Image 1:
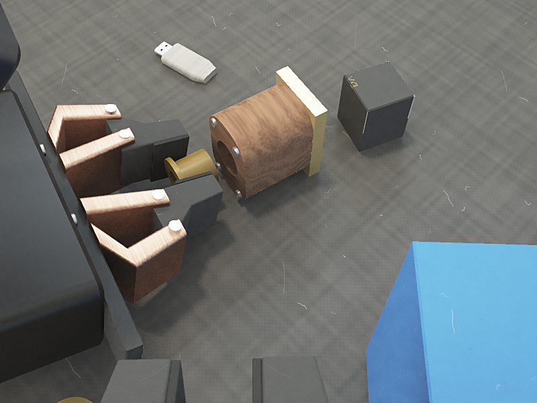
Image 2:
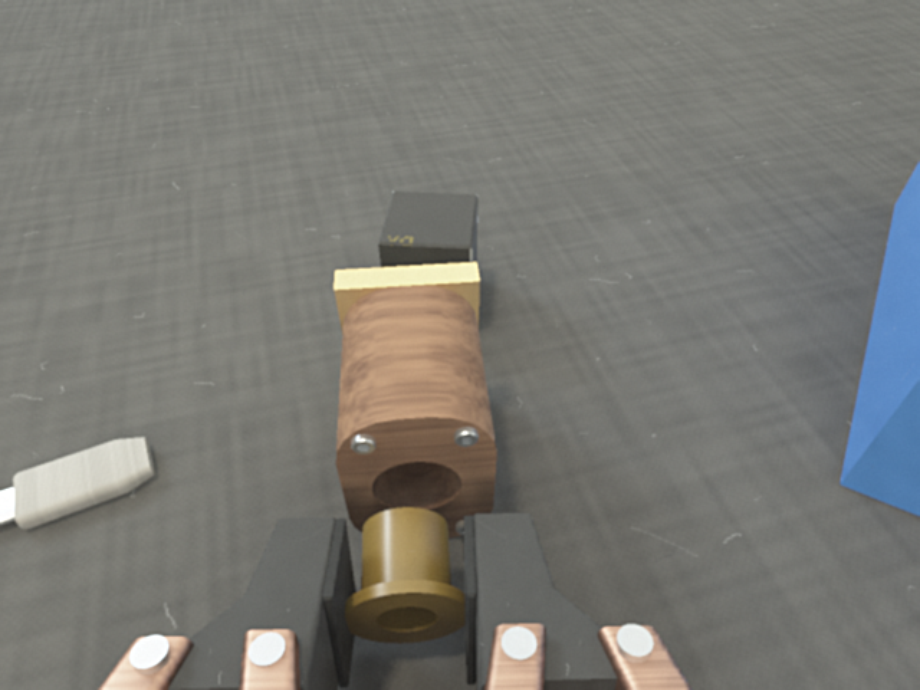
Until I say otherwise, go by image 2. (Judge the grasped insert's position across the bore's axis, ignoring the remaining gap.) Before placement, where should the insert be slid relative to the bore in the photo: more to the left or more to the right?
It should be slid more to the right.
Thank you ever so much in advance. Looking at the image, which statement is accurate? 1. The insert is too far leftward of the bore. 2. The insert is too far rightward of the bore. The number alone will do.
1
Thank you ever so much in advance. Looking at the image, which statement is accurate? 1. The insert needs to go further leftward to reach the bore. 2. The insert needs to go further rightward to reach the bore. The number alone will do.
2
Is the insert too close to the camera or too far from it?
Too far
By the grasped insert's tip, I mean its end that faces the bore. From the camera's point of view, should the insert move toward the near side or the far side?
Toward the near side.
